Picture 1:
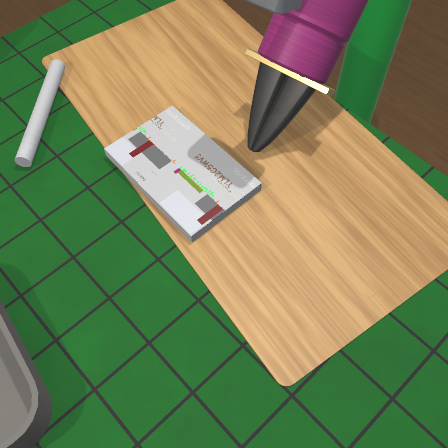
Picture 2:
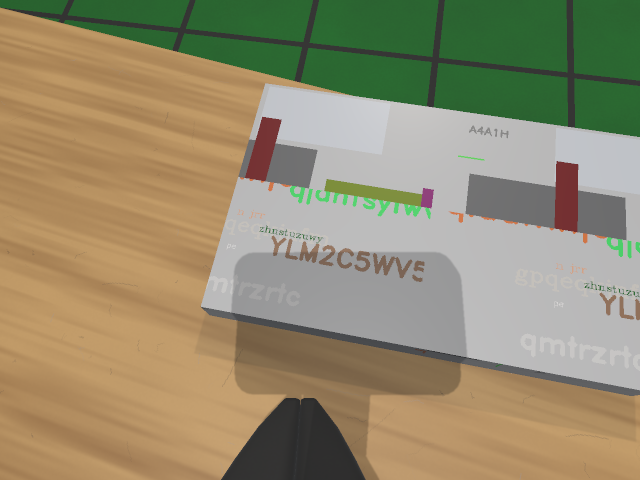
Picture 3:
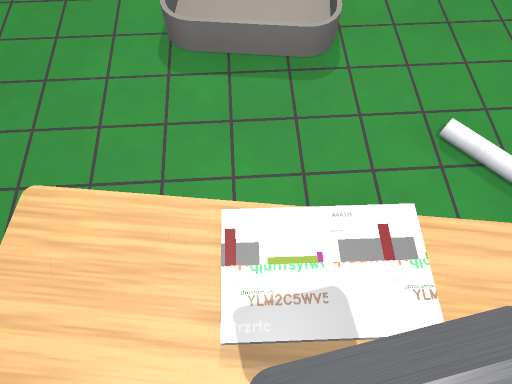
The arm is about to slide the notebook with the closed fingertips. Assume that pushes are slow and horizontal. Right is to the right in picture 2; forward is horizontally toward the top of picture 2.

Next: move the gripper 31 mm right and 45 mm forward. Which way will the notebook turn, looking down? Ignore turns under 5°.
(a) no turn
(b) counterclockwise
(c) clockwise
a

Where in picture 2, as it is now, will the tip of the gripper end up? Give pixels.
[394, 268]

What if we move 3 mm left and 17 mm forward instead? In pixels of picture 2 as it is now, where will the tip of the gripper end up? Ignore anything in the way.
[292, 352]

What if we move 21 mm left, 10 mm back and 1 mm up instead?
[227, 446]
